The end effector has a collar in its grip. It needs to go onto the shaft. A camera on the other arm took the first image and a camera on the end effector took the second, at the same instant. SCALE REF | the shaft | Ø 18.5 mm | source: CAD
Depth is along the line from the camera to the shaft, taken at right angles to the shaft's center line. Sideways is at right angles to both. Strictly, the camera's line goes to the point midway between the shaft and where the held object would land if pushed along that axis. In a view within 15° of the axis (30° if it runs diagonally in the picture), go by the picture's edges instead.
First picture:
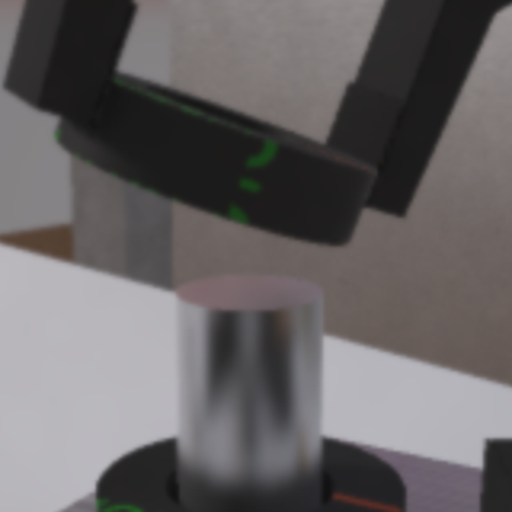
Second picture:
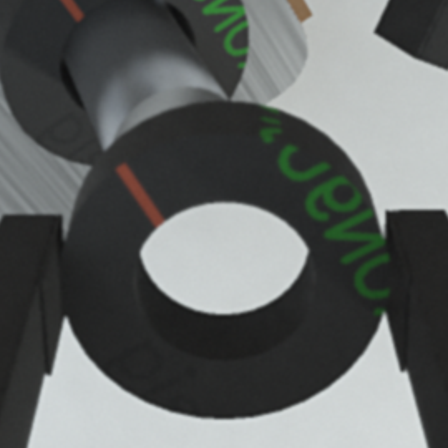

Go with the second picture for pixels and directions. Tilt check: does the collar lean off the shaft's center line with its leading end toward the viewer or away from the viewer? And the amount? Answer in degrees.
away, 15.1 degrees
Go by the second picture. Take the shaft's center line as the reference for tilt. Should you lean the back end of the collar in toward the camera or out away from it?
away
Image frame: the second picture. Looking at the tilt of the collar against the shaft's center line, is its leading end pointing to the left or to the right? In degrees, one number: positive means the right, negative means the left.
13.9
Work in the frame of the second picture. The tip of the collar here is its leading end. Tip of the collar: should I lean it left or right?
Left.
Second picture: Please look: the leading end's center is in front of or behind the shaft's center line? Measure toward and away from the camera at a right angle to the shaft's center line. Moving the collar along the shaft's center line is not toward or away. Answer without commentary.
behind
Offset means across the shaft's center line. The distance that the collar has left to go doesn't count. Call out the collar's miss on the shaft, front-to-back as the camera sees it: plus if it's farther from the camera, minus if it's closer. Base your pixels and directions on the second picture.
+7.8 mm
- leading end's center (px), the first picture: [202, 188]
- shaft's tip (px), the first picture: [249, 291]
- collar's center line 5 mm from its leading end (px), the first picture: [215, 151]
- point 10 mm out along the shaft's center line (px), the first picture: [248, 213]
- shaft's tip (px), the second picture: [177, 146]
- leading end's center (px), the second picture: [224, 241]
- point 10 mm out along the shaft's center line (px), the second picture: [200, 188]
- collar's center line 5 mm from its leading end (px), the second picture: [224, 262]
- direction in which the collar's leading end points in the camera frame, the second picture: [0.00, -0.32, 0.95]
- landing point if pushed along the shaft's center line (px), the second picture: [195, 187]
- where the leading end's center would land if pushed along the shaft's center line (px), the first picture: [203, 282]
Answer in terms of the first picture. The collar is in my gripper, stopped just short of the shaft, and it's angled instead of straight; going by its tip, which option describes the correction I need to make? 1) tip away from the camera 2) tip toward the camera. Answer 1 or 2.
1
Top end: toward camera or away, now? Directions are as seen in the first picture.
away
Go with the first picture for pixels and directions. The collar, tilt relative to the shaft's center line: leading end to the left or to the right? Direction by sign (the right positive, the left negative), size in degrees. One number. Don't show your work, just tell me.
-20.3
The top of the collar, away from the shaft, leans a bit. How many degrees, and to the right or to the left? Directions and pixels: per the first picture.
20.3° to the right
